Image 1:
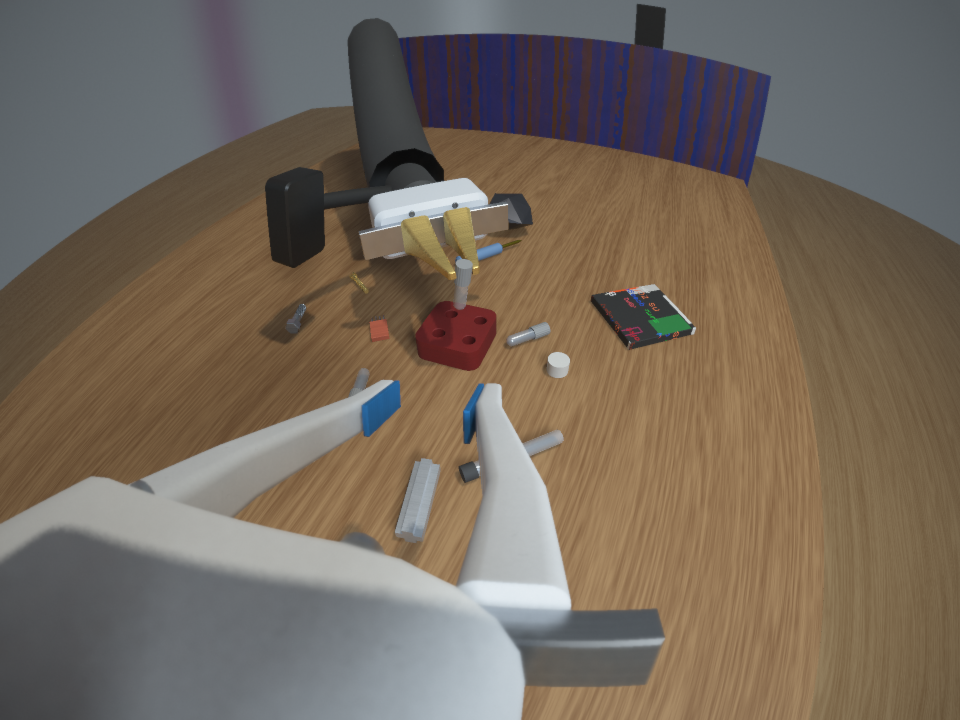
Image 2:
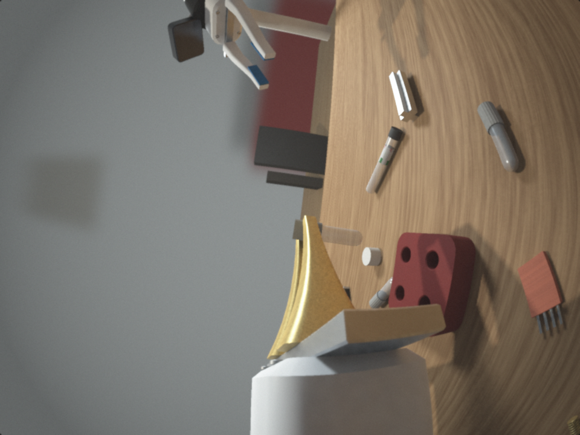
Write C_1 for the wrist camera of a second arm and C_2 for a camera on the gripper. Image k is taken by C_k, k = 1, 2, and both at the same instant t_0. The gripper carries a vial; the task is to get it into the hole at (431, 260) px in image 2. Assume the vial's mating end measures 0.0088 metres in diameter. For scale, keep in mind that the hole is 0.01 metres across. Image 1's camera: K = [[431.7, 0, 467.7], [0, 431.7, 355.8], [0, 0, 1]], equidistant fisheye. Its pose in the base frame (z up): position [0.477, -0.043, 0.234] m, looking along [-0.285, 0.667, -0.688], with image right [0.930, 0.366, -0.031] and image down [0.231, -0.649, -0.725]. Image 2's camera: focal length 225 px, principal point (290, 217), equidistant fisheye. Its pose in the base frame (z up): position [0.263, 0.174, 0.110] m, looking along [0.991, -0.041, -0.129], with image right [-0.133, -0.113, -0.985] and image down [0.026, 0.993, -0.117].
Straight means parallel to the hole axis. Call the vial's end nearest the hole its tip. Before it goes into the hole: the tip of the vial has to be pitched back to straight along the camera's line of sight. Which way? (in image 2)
Away from the lens

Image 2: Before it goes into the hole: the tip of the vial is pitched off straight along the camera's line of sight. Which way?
Toward the lens

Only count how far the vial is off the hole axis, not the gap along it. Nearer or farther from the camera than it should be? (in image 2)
farther

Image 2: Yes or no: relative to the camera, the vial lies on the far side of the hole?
Yes

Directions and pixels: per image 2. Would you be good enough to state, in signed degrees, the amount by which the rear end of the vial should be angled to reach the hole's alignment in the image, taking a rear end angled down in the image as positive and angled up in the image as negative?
+3°

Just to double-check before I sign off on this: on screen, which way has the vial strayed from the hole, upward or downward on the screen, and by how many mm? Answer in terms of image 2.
Upward, 8.8 mm

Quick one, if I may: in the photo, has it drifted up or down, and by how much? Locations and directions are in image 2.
Up, 8.8 mm
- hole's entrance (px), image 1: (438, 332)
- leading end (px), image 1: (459, 308)
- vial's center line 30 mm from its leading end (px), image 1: (462, 274)
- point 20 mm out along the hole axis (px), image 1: (436, 312)
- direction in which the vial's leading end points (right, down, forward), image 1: [-0.10, 0.65, 0.75]
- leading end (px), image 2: (362, 239)
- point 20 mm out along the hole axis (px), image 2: (404, 259)
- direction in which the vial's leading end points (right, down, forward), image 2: [0.99, 0.15, -0.03]
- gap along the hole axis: 34.4 mm
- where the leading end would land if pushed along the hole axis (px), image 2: (409, 243)
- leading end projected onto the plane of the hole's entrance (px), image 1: (461, 344)
